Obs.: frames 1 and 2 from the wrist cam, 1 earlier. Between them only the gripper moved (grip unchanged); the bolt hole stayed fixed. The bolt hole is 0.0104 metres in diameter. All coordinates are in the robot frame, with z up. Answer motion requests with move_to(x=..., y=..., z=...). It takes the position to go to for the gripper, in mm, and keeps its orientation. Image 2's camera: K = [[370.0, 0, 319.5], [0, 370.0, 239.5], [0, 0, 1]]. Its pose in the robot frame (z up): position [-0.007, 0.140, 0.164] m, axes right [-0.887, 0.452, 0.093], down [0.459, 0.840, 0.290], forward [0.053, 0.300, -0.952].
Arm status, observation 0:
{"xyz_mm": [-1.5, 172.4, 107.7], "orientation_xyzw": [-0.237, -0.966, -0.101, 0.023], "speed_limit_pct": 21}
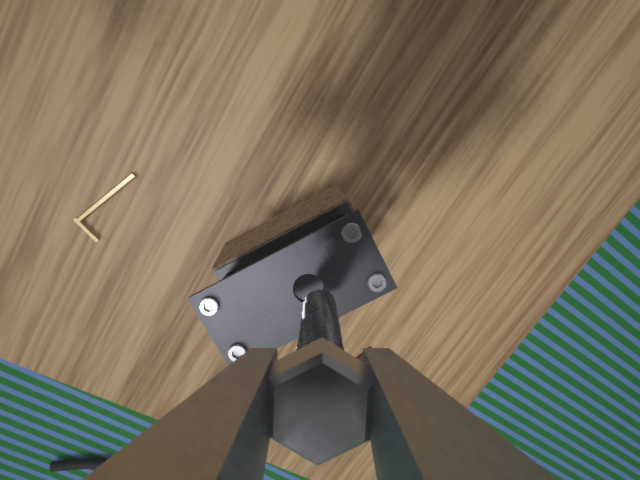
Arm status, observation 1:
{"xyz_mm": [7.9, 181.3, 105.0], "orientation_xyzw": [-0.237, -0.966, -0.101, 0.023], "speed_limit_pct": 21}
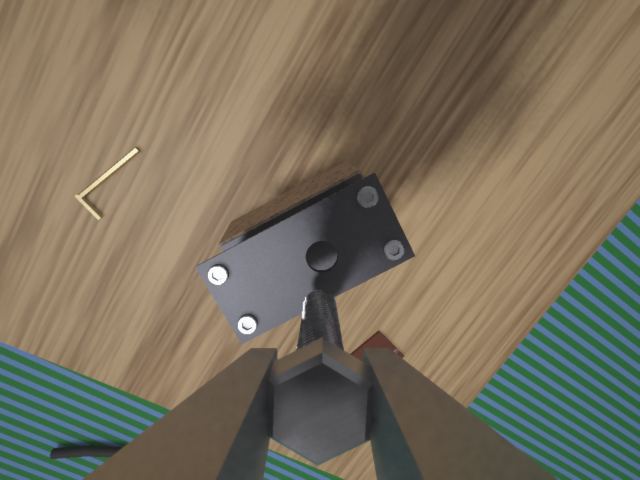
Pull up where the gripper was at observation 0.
[-1.5, 172.4, 107.7]
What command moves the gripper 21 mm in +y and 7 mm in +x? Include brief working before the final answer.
Now at [7.9, 181.3, 105.0]
Move by [7.0, 21.0, 0.0]
x: 7.9 + 7.0 = 14.9
y: 181.3 + 21.0 = 202.3
z: 105.0 + 0.0 = 105.0
Final answer: move_to(x=14.9, y=202.3, z=105.0)
